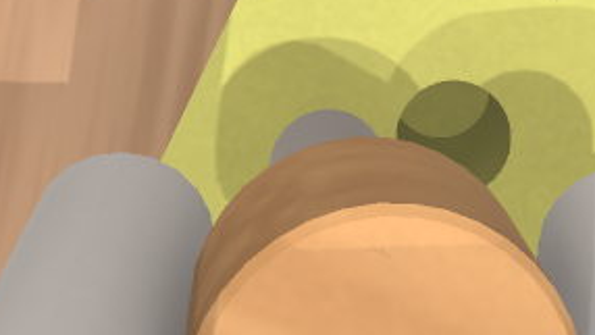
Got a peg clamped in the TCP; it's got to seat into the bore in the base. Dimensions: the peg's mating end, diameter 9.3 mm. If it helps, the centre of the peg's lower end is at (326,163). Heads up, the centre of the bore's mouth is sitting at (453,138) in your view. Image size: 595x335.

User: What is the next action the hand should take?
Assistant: Swing the peg's tail end 6 degrees to the left, pivoting on its tip. Shift the peg 10.7 mm to the right. Then slide it straight in.
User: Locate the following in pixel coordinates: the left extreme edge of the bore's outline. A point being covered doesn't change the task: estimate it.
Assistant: (395,138)
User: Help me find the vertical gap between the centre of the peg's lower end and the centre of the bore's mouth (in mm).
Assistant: 5.9 mm
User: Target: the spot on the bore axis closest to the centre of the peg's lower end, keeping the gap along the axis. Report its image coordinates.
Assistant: (458,157)
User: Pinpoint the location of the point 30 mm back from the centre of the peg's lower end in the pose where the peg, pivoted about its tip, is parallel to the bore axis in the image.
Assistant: (313,308)
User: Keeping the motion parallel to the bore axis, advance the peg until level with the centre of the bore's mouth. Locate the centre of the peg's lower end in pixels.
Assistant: (328,144)
